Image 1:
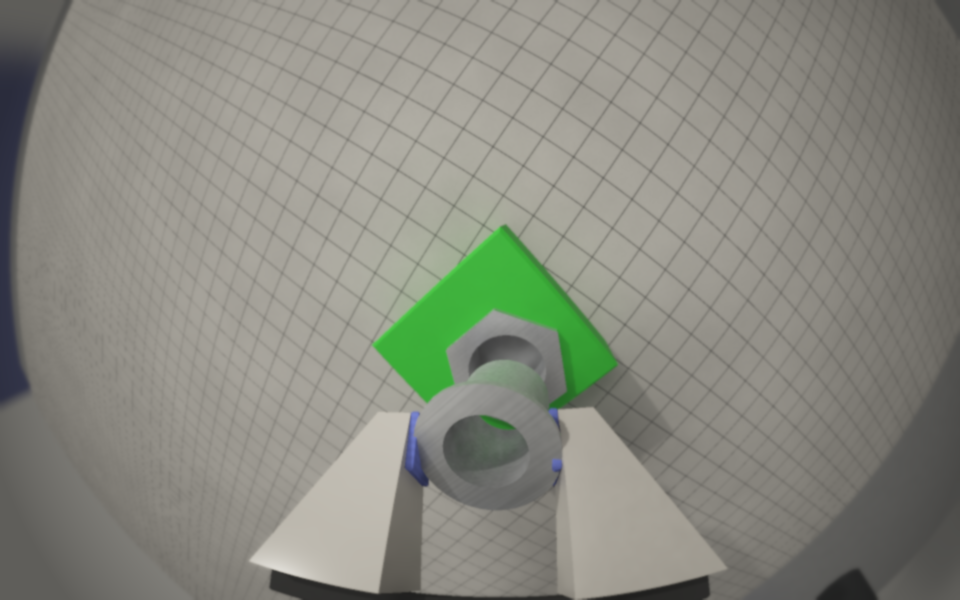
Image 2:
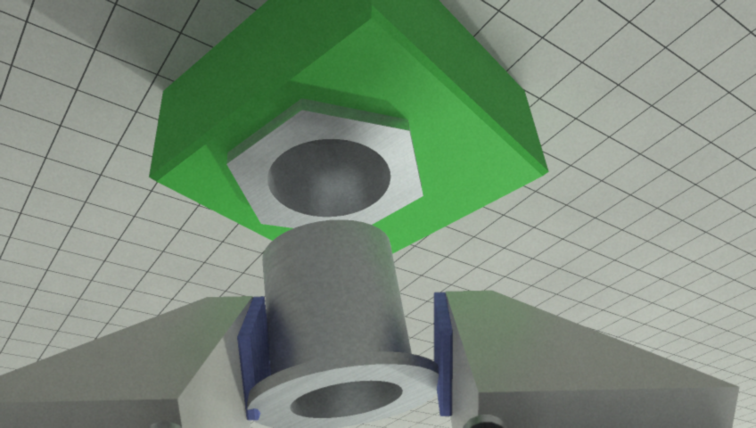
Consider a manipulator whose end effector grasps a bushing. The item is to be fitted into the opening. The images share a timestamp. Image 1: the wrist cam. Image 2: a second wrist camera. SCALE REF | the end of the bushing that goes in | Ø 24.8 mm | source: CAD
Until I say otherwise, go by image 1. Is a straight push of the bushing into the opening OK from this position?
Not yet. Swing the bushing's tail end 5 degrees to the right and 3 degrees away from the viewer, pivoting on its leading end. Move the bushing 1.1 mm to the left. Then guide it straight in.
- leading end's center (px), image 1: (506, 400)
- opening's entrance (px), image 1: (506, 371)
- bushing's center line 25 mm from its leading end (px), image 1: (488, 445)
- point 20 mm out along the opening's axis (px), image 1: (501, 400)
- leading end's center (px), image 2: (327, 254)
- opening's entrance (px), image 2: (329, 180)
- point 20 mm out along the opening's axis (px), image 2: (333, 261)
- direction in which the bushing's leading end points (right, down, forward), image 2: [-0.16, -0.84, 0.52]
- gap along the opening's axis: 18.7 mm
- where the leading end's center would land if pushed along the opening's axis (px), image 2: (324, 179)
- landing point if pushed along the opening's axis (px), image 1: (510, 373)
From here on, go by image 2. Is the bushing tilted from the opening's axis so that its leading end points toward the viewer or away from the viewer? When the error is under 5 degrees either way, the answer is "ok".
ok
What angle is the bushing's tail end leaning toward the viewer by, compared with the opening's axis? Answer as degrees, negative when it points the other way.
-4
